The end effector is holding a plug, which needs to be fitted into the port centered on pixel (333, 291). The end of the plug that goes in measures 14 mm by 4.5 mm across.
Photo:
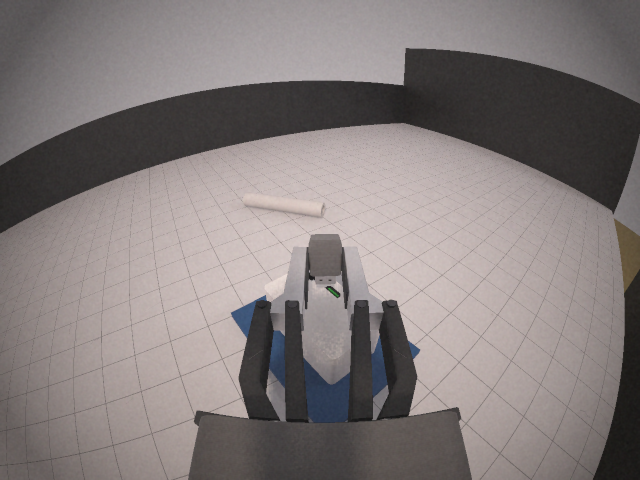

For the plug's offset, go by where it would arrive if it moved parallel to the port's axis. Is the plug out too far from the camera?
No
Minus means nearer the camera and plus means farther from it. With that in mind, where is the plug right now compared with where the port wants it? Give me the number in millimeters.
-8.2 mm
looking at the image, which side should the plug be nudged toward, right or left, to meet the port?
right
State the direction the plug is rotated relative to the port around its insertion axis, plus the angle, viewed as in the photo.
counterclockwise, 51°
